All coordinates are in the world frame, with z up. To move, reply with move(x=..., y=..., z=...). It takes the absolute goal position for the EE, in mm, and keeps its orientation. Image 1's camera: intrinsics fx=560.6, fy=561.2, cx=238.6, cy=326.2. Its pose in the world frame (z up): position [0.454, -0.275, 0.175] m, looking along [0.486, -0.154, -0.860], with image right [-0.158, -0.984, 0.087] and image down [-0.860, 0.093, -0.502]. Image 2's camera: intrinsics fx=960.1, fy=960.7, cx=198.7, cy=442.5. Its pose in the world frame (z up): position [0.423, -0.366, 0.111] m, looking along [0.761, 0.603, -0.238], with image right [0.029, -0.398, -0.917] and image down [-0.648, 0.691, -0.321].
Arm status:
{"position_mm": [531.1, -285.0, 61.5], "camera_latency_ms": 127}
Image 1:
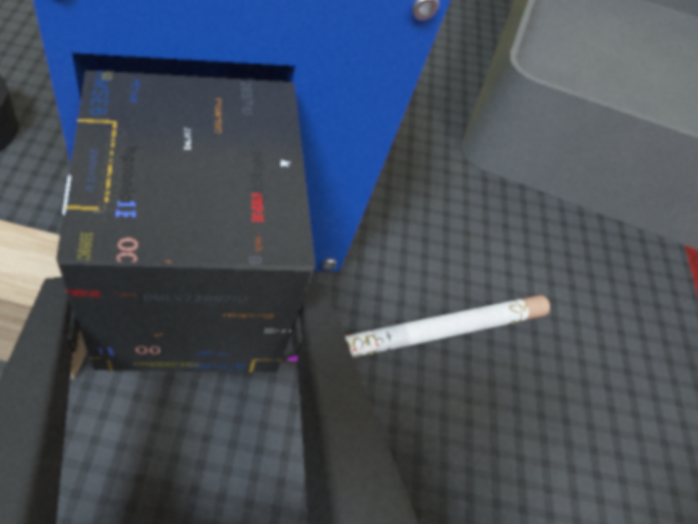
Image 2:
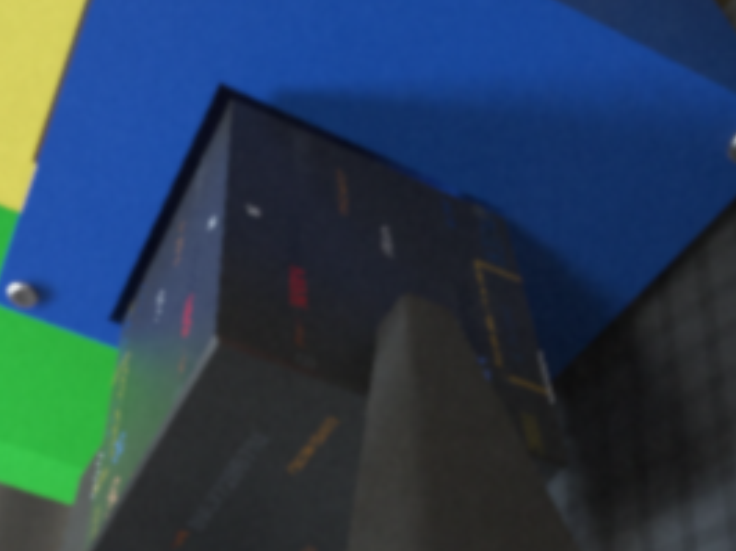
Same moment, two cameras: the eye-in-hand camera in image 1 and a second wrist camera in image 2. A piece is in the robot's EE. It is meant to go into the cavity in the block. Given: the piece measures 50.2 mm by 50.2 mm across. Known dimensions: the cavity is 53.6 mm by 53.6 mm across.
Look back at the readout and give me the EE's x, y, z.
[531.1, -285.0, 61.5]

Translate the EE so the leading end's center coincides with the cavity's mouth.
move(x=533.2, y=-283.8, z=62.2)
